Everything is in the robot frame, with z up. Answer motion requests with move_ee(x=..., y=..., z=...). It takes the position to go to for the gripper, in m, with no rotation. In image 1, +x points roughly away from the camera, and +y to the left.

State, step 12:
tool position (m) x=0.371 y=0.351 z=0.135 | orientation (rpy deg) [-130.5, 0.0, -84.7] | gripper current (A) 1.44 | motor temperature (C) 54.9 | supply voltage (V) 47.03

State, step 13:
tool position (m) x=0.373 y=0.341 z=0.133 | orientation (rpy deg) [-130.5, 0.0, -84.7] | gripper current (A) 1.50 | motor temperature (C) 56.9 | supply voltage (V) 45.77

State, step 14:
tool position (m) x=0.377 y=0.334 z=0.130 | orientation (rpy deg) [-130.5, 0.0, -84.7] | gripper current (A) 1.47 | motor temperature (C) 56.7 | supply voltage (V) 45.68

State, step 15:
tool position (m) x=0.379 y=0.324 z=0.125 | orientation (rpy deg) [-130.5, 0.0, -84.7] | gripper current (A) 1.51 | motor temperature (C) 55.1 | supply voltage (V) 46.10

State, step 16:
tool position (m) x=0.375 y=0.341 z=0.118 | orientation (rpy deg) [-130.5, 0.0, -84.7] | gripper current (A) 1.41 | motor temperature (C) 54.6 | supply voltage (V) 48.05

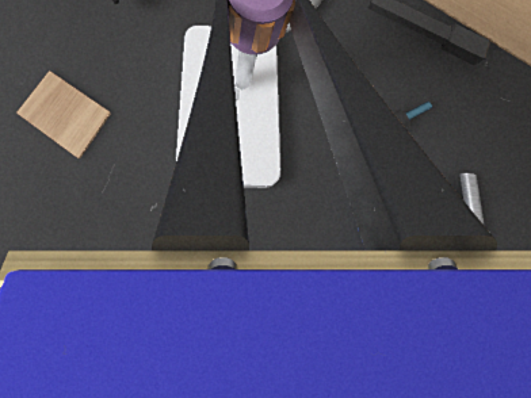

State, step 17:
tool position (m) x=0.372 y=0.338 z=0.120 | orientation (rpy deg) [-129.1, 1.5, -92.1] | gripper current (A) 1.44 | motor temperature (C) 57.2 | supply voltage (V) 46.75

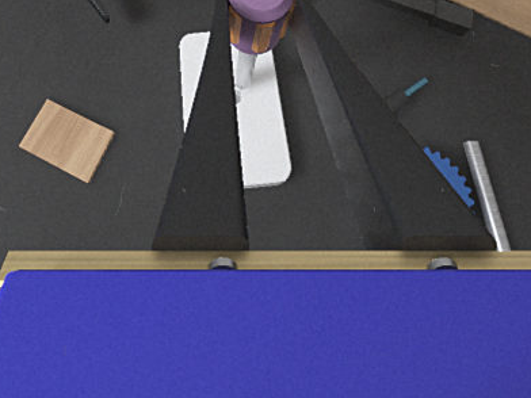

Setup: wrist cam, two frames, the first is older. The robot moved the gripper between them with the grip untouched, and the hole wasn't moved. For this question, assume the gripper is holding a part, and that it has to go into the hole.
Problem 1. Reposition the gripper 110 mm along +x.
move_ee(x=0.482, y=0.338, z=0.120)
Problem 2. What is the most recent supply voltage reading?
46.75 V
